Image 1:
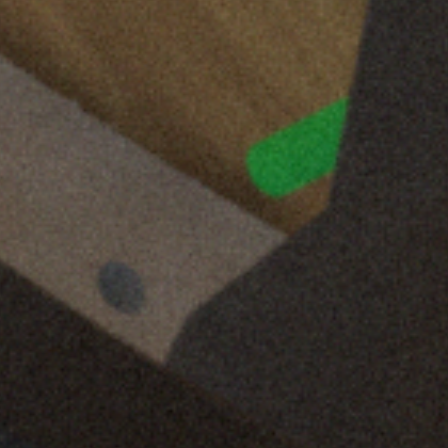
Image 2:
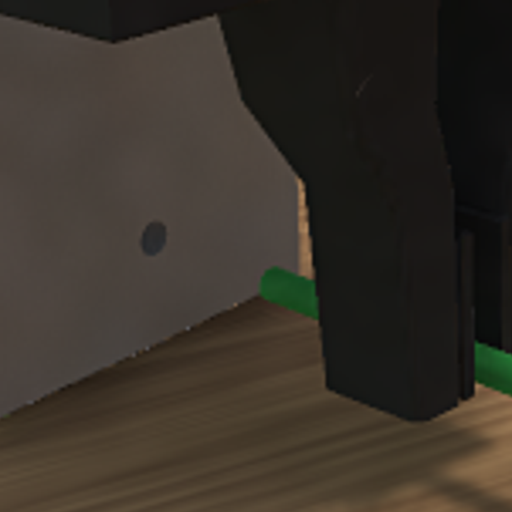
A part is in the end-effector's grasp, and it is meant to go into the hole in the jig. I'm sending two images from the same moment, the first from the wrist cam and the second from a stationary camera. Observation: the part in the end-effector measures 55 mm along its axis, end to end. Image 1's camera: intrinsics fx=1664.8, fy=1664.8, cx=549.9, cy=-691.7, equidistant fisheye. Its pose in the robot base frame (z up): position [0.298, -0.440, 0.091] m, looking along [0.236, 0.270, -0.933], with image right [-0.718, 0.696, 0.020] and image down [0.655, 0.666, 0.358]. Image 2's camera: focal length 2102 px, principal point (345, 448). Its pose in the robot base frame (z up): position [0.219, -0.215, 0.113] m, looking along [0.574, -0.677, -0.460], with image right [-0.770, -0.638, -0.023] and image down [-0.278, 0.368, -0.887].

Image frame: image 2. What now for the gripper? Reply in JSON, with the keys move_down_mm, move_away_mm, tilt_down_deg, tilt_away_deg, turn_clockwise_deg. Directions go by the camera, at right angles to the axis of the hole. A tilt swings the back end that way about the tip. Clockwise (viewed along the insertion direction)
{"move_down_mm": -1.0, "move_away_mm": -1.9, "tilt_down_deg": -3, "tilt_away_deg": 5, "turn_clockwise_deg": 0}
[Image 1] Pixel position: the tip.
(262, 172)
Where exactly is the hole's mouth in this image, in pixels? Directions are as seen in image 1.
(122, 287)
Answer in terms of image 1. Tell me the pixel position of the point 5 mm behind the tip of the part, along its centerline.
(314, 146)
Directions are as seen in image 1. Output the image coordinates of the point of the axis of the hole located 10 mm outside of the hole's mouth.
(203, 240)
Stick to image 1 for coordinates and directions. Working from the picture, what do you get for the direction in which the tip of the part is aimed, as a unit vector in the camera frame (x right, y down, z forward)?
[-0.78, 0.59, 0.21]
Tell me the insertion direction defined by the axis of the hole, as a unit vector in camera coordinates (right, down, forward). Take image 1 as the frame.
[-0.72, 0.65, 0.24]
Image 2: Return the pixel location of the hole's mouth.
(154, 238)
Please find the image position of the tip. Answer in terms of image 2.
(268, 282)
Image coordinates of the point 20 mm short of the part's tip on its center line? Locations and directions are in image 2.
(389, 328)
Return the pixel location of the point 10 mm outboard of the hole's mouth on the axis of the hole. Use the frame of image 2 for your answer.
(213, 256)
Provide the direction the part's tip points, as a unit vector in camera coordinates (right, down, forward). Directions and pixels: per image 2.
[-0.70, -0.31, 0.64]
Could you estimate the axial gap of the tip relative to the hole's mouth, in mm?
17.8
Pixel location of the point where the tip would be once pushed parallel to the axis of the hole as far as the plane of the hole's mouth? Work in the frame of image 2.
(161, 249)
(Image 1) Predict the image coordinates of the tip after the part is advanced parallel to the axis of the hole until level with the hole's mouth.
(114, 262)
